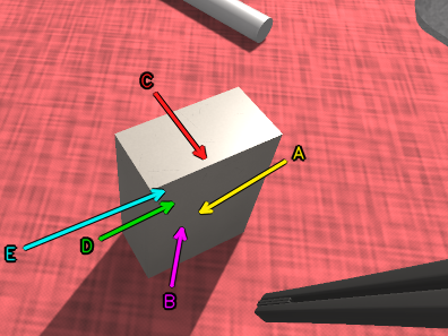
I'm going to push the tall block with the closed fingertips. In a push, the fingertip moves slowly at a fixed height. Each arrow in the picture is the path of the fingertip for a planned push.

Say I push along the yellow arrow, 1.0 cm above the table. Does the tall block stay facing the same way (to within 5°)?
Yes.
